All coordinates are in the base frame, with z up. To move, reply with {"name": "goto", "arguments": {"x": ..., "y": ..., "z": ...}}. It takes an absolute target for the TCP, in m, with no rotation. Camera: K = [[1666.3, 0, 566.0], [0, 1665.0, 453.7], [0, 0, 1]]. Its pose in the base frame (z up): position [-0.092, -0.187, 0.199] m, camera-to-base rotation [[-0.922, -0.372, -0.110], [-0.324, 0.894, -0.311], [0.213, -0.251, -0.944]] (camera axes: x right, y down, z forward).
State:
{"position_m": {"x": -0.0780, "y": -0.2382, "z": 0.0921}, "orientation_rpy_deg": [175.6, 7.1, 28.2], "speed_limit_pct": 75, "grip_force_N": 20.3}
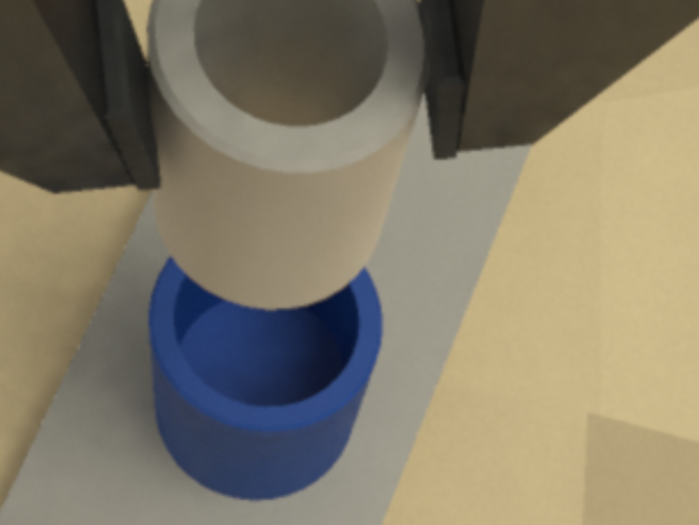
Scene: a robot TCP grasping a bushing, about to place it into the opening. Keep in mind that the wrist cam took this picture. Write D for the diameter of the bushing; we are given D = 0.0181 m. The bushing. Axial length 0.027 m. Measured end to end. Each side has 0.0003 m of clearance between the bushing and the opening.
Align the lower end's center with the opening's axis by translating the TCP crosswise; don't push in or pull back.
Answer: {"name": "goto", "arguments": {"x": -0.0780, "y": -0.2421, "z": 0.0921}}

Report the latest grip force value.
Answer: 20.3 N
